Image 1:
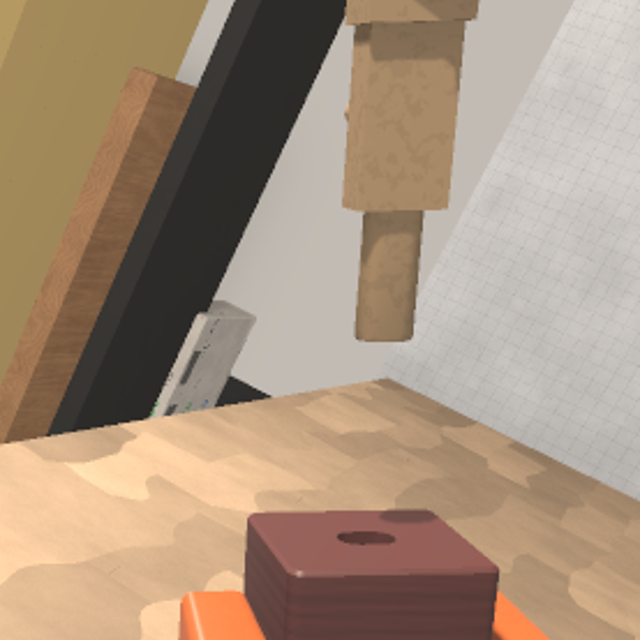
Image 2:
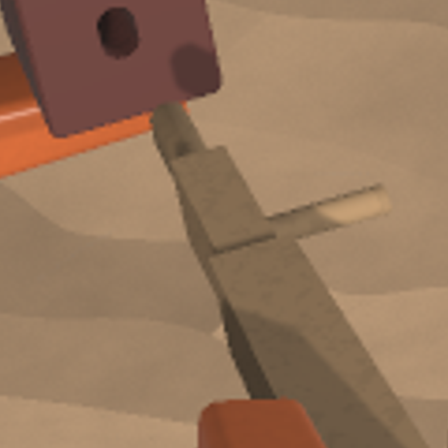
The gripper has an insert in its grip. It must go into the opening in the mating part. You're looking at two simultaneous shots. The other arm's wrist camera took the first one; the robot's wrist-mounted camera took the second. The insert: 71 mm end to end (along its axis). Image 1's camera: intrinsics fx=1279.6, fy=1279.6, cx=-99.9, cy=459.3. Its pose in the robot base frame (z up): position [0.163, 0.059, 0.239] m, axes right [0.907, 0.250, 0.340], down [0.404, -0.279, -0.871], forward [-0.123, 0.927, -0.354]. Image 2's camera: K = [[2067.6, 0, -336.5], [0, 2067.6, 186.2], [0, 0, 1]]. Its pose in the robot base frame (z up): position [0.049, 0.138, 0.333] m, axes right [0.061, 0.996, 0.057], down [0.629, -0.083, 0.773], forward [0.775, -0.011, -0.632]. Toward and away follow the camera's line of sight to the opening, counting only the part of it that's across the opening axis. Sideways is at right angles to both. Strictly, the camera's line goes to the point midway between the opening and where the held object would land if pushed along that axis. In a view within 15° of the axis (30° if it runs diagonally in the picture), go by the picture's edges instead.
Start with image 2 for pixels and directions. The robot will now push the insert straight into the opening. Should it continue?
Yes. It's lined up and straight, so guide it straight in.

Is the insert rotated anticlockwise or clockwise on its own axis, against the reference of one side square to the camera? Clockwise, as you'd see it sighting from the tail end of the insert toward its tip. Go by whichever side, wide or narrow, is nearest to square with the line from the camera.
clockwise

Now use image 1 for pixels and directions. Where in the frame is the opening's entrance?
(366, 538)

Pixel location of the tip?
(383, 338)

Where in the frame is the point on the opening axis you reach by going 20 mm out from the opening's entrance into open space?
(383, 326)

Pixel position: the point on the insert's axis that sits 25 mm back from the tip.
(407, 44)

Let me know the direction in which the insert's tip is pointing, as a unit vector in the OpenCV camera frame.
[0.03, 0.96, 0.28]

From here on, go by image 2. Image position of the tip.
(170, 126)

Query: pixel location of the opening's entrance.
(118, 32)

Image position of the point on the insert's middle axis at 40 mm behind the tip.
(316, 398)

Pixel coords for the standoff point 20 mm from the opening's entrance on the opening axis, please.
(171, 132)

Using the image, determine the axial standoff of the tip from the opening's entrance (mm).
18.9 mm

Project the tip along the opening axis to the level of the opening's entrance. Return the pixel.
(119, 33)

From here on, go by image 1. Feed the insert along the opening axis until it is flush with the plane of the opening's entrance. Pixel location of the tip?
(366, 537)
